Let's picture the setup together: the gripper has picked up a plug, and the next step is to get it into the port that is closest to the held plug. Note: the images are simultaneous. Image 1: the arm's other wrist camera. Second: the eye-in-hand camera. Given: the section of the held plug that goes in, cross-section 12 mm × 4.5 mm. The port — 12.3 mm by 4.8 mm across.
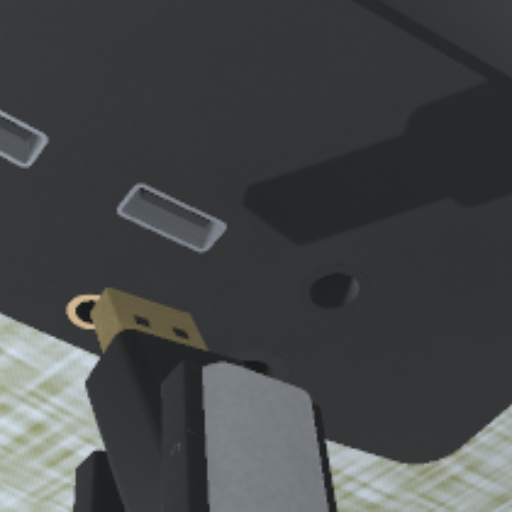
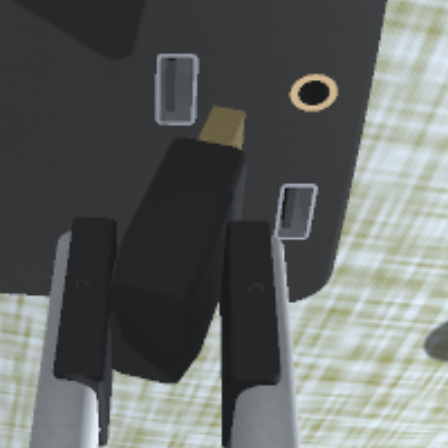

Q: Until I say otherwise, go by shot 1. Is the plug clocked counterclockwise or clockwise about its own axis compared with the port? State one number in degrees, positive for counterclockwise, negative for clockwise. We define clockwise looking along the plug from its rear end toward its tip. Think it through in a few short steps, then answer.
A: Across its tip, its midline runs from [131, 327] to [149, 299]
Matched to the port, that would run from [131, 327] to [149, 299]
So it's rolled about 0°
=> 0
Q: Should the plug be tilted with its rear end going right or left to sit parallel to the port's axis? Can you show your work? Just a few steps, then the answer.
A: Tip at [140, 313]
10 mm back along its center line: [161, 363]
If it were straight, that would be at [139, 374]
The difference has a component of 22.2 px right
At about 8.91 px/mm, that's 22.2 / 8.91 = 2.5 mm
Its rear end leans asin(2.5 / 10) = 14° that way, so its tip points left
=> Left
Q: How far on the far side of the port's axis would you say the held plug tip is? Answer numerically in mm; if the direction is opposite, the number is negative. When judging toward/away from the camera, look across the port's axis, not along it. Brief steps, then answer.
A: Shot 1: tip at [140, 313], port at [172, 218]
Shot 2: tip at [226, 144], port at [176, 90]
Let g be the gap along the axis, d the offset away from shot 1's camera, and s the offset to the right in shot 1
s ≈ -3.8 mm
In shot 1 it looks 11.8 mm out along the axis: 0.65 g + 0.76 d + 0.02 s = 11.8
In shot 2 it looks 7.3 mm out along the axis: 0.63 g - 0.39 d - 0.67 s = 7.3
Solving: g = 11.3 mm, d = 6.0 mm
=> 6.0
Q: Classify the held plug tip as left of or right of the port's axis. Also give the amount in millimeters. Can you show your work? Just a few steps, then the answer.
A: Tip at [140, 313], port at [172, 218]
Gap along the axis ≈ 11.3 mm
Pushed straight in, it lands at [142, 252]
Its miss has a component of 29.7 px left
Scale that way ≈ 7.85 px/mm
Offset = 29.7 / 7.85 = 3.8 mm
=> Left, 3.8 mm
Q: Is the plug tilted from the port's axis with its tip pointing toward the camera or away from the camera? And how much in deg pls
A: Away, 9 degrees
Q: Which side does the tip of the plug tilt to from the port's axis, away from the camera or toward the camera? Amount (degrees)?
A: Away, 9 degrees
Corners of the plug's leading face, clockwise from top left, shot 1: [106, 285], [191, 313], [173, 340], [88, 313]
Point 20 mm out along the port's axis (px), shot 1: [173, 332]
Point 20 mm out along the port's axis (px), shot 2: [174, 186]
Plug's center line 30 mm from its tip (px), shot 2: [166, 286]
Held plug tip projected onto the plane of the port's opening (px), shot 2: [224, 92]
